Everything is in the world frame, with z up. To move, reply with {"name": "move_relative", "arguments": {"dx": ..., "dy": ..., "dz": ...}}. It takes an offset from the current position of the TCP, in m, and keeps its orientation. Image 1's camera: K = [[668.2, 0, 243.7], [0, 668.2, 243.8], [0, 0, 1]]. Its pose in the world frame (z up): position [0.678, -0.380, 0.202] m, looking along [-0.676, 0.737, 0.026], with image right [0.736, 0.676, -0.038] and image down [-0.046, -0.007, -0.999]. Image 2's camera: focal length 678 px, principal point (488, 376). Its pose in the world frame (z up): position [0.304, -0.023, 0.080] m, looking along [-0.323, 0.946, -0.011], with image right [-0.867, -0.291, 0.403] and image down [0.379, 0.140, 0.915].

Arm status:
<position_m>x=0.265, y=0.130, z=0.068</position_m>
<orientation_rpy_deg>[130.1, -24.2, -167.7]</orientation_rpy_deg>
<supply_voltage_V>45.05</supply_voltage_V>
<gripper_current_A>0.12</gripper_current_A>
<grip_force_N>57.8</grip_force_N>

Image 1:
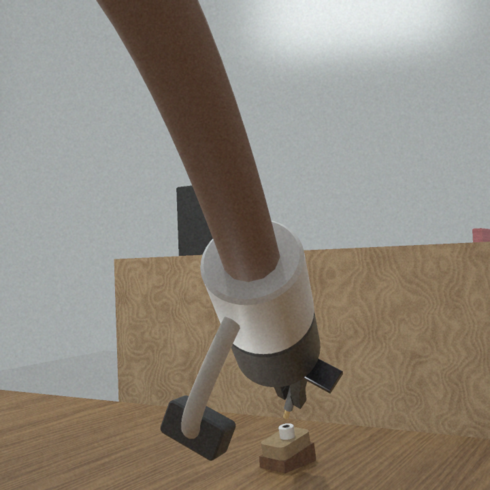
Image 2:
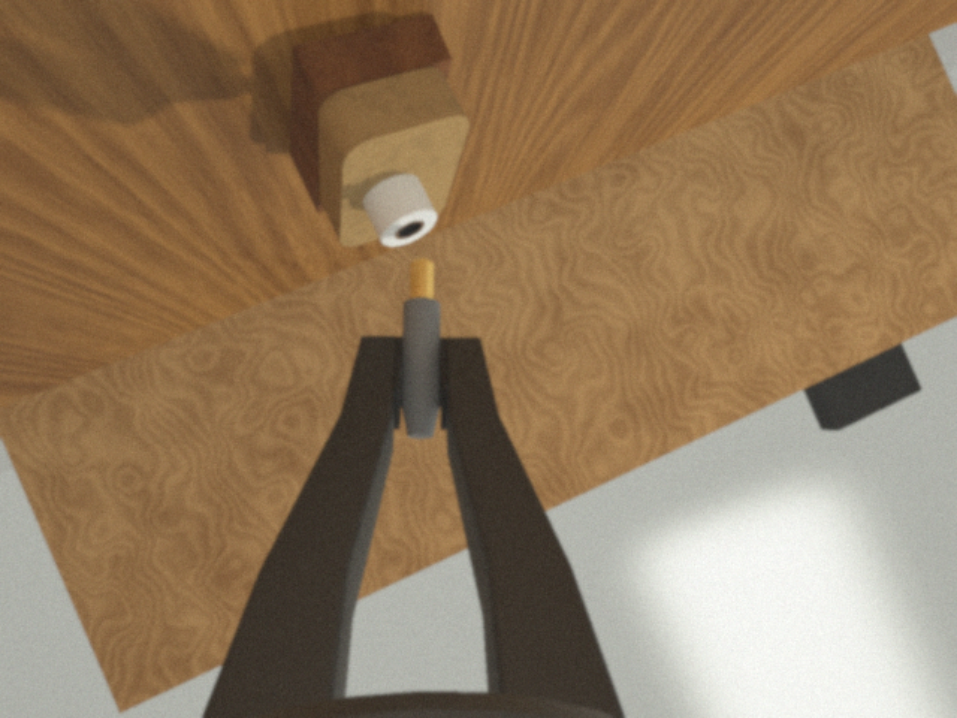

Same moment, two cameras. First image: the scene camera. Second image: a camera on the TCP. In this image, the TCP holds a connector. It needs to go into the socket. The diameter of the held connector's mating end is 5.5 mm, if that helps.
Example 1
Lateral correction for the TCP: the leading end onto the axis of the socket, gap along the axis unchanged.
{"name": "move_relative", "arguments": {"dx": -0.001, "dy": -0.001, "dz": 0.000}}
